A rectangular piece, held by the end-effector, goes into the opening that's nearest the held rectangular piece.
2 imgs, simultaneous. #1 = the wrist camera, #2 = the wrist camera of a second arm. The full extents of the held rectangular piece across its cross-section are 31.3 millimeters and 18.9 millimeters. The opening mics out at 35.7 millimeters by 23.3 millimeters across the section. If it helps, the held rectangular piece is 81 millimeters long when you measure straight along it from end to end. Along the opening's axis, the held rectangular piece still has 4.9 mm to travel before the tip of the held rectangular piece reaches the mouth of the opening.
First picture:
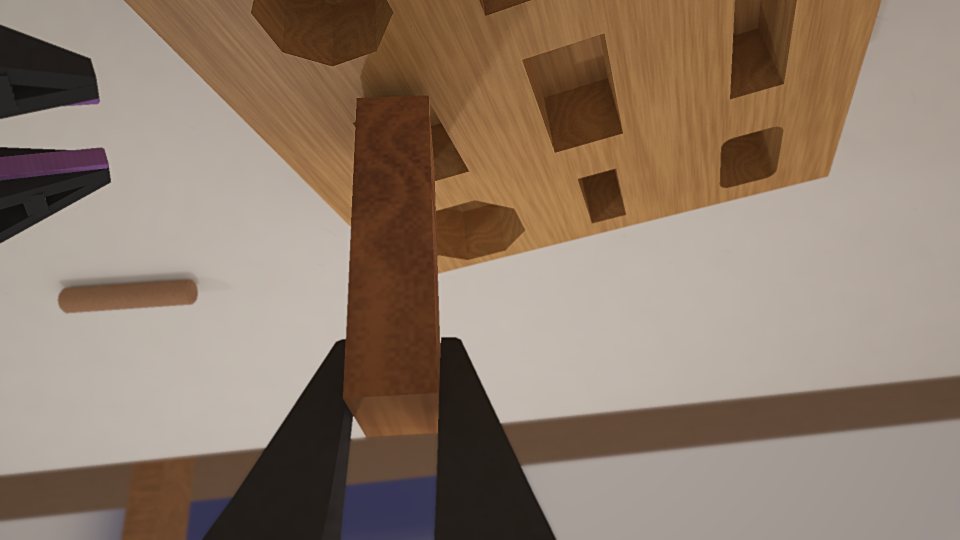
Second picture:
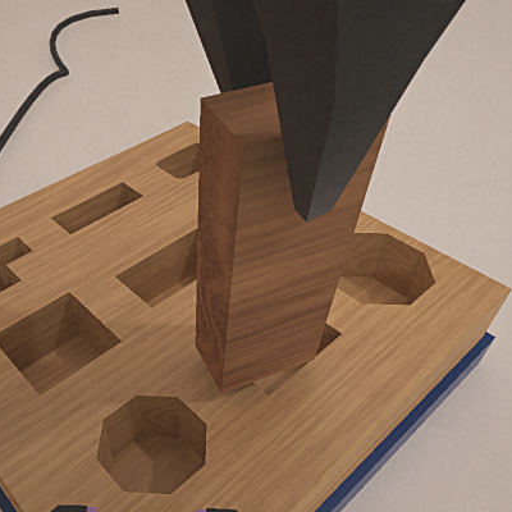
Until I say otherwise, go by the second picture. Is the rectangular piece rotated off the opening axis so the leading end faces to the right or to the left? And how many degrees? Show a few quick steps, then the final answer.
Leading end at (254, 352)
50 mm back along its center line: (274, 227)
If it were straight, that would be at (270, 223)
The difference has a component of 4.3 px to the right
At about 4.25 px/mm, that's 4.3 / 4.25 = 1.0 mm
Its tail end leans asin(1.0 / 50) = 1° that way, so its leading end points to the left
Answer: Left, 1 degree
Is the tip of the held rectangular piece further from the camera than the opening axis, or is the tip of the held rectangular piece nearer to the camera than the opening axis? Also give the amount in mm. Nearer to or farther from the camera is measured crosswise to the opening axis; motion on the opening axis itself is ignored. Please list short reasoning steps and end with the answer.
The second picture: leading end at (254, 352), opening at (278, 342)
The first picture: leading end at (398, 136), opening at (414, 148)
Let g be the gap along the axis, d the offset away from the second picture's camera, and s the offset to the right in the second picture
s ≈ -7.1 mm
In the second picture it looks -4.6 mm out along the axis: 0.65 g + 0.76 d + 0.02 s = -4.6
In the first picture it looks -4.3 mm across the axis (right is positive): 0.83 d - 0.55 s = -4.3
Solving: g = 4.7 mm, d = -9.9 mm
Answer: Nearer, 9.9 mm
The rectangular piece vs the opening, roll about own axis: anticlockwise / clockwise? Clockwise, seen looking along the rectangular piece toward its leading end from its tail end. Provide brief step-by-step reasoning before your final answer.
Across its leading end, its midline runs from (207, 368) to (298, 337)
Matched to the opening, that would run from (217, 381) to (287, 326)
So it's rolled about 19° clockwise
Answer: Clockwise
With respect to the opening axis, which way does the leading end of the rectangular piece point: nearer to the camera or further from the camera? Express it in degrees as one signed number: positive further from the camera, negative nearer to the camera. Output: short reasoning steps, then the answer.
If it were straight, the rectangular piece would be seen about 39° from end-on
It's seen about 37° from end-on
Its tail end leans 39 - 37 = 2° nearer to the camera, so its leading end points further from the camera
Answer: 2
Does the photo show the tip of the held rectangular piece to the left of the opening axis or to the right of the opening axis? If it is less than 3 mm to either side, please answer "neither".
Left
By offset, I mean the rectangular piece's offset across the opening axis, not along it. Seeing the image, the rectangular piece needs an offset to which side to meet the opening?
The right
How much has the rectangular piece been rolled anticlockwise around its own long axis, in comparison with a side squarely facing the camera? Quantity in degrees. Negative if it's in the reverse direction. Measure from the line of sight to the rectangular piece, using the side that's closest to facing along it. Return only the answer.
35
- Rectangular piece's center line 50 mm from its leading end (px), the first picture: (398, 292)
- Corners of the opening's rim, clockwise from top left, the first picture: (352, 123), (427, 98), (469, 171), (404, 190)
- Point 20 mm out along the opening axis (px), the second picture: (286, 299)
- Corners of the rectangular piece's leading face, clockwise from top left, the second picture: (195, 345), (283, 315), (314, 359), (221, 393)
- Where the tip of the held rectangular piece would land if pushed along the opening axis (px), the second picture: (252, 362)
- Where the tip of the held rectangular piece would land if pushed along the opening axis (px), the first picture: (398, 123)
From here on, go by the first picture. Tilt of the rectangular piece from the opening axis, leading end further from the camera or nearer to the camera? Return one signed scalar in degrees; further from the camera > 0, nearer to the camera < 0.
0
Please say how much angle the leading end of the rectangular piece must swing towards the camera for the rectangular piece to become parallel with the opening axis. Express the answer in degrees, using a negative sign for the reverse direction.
0
